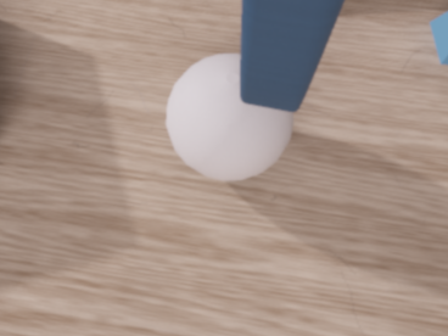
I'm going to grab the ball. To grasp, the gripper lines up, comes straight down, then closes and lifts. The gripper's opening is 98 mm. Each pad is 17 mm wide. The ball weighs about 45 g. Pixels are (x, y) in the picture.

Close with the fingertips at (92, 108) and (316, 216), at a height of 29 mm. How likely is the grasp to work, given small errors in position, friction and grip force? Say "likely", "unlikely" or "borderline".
borderline
